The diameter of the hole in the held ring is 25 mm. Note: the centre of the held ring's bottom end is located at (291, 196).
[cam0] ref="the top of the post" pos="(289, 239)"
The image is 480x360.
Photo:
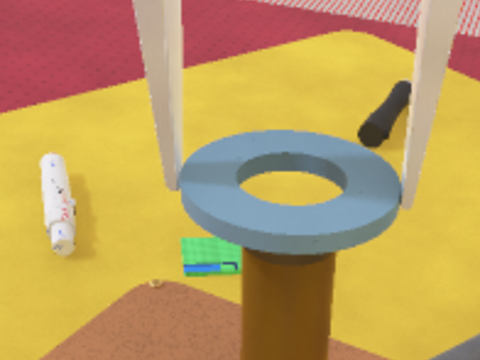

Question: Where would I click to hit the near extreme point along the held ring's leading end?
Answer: (288, 255)
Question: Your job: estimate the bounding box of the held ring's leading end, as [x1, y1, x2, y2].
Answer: [180, 148, 398, 255]
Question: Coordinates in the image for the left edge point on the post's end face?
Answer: (241, 237)
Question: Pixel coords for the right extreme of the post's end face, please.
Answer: (337, 242)
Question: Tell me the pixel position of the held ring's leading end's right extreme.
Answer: (398, 202)
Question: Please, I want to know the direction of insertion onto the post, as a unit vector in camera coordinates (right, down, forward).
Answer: [-0.10, 0.80, 0.60]
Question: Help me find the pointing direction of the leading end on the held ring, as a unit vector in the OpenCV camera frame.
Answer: [-0.10, 0.80, 0.60]
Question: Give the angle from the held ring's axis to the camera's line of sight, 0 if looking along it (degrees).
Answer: 61
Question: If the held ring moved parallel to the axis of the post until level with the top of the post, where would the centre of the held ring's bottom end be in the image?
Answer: (289, 239)
